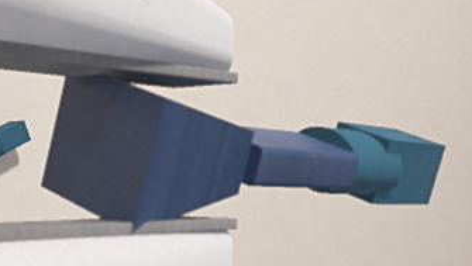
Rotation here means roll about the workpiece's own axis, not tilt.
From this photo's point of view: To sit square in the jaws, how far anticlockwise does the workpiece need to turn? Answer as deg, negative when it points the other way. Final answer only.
17.7
